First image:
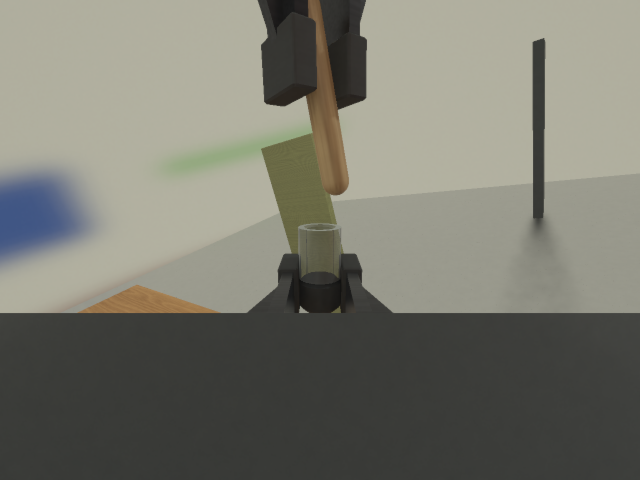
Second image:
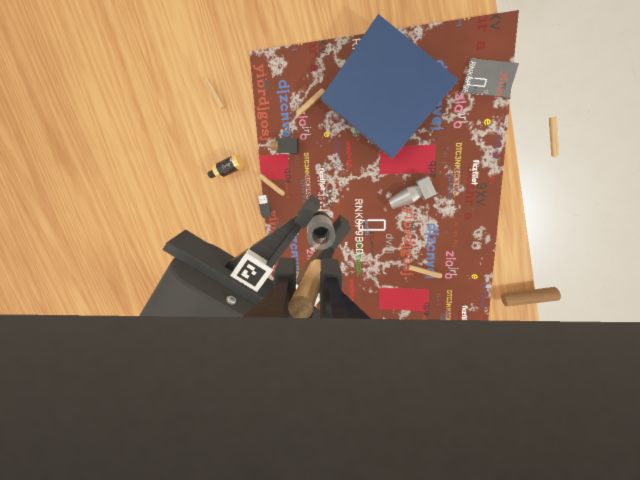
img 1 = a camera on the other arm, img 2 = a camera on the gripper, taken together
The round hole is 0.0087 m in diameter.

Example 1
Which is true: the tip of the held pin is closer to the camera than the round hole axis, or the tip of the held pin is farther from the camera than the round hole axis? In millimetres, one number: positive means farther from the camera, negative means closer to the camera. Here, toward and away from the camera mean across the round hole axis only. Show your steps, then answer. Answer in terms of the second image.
The second image: tip at (318, 265), round hole at (321, 236)
The first image: tip at (337, 195), round hole at (319, 226)
Let g be the gap along the axis, d the offset away from the second image's camera, and s the offset to the right in the second image
s ≈ -2.6 mm
In the second image it looks 13.0 mm out along the axis: 0.29 g + 0.96 d + 0.03 s = 13.0
In the first image it looks 8.7 mm out along the axis: 0.98 g - 0.13 d + 0.11 s = 8.7
Solving: g = 10.6 mm, d = 10.4 mm
=> 10.4
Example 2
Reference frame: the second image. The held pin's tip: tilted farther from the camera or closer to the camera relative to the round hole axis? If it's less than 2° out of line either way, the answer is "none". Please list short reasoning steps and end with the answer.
Tip at (318, 265)
30 mm back along its center line: (308, 289)
If it were straight, that would be at (320, 298)
The difference has a component of 10.1 px closer to the camera
At about 2.6 px/mm, that's 10.1 / 2.6 = 3.9 mm
Its back end leans asin(3.9 / 30) = 7° that way, so its tip points farther from the camera
=> Farther
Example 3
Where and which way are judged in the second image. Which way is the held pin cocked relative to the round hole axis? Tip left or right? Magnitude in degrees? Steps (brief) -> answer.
Tip at (318, 265)
30 mm back along its center line: (308, 289)
If it were straight, that would be at (320, 298)
The difference has a component of 11.3 px left
At about 2.89 px/mm, that's 11.3 / 2.89 = 3.9 mm
Its back end leans asin(3.9 / 30) = 7° that way, so its tip points right
=> Right, 7°
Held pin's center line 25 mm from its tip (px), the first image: (320, 97)
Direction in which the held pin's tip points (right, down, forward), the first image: [0.19, 0.96, 0.21]
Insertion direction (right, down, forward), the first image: [0.00, 0.98, 0.22]
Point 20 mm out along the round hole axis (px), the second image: (323, 250)
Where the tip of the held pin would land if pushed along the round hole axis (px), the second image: (317, 257)
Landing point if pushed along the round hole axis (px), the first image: (337, 232)
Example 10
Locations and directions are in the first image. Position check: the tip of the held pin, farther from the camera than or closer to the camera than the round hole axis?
Closer
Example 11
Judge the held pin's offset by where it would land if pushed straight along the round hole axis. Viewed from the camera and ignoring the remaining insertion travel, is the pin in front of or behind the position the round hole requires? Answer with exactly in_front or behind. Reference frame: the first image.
in_front
